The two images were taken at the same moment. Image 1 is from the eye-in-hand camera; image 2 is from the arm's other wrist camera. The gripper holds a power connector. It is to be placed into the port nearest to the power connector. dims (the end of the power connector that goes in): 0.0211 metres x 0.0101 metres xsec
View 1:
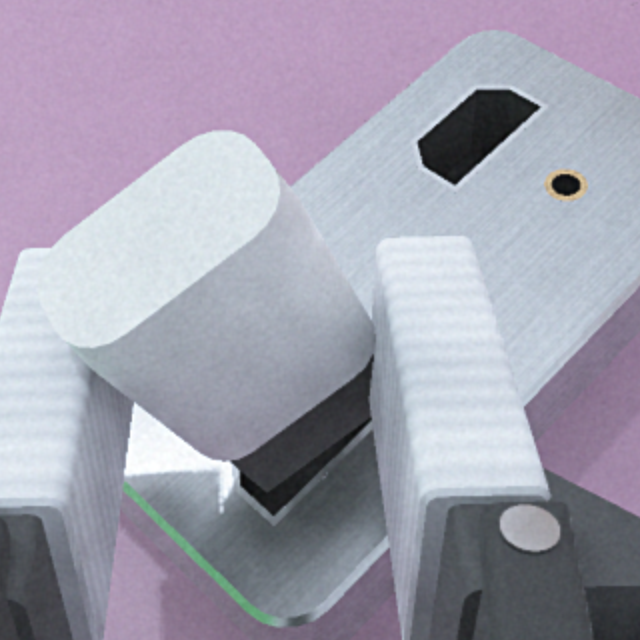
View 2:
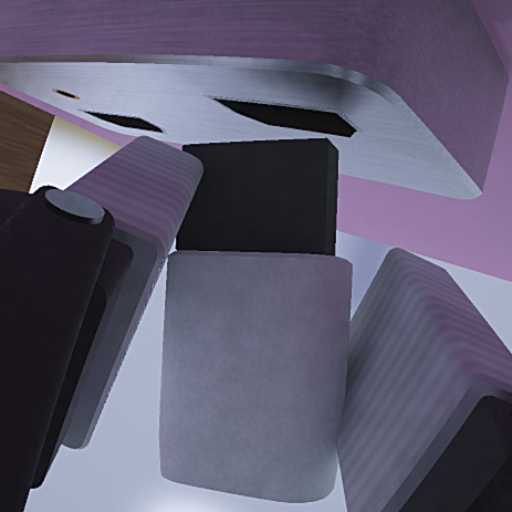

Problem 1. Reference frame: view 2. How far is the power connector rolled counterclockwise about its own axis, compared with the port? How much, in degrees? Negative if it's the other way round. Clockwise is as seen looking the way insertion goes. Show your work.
Across its leading end, its midline runs from (197, 152) to (337, 147)
Matched to the port, that would run from (207, 156) to (330, 141)
So it's rolled about 15° clockwise
Answer: -15
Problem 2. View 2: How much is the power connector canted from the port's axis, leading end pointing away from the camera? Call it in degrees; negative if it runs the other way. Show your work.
If it were straight, the power connector would be seen about 80° from end-on
It's seen about 76° from end-on
Its tail end leans 80 - 76 = 4° closer to the camera, so its leading end points farther from the camera
Answer: +4
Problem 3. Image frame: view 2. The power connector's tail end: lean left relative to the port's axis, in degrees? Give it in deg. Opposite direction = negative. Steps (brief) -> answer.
Leading end at (264, 149)
30 mm back along its center line: (253, 362)
If it were straight, that would be at (200, 350)
The difference has a component of 54.1 px right
At about 7.12 px/mm, that's 54.1 / 7.12 = 7.6 mm
Its tail end leans asin(7.6 / 30) = 15° that way, so its leading end points left
Answer: -15
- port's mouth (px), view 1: (302, 437)
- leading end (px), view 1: (313, 416)
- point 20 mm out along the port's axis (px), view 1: (289, 362)
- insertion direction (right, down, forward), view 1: [0.13, 0.51, 0.85]
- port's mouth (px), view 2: (289, 117)
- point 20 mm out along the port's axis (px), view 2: (246, 250)
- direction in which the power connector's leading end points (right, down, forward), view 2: [0.05, -1.00, 0.07]
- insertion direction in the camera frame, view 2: [0.31, -0.95, 0.00]
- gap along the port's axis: 5.5 mm
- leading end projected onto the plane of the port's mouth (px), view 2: (276, 113)
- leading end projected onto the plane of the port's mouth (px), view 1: (316, 435)
